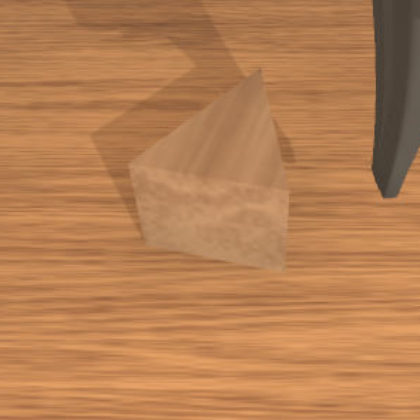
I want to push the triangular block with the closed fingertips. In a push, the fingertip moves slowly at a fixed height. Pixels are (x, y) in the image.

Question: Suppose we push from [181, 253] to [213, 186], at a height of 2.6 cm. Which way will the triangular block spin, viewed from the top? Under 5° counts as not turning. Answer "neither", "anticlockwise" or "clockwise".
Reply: neither
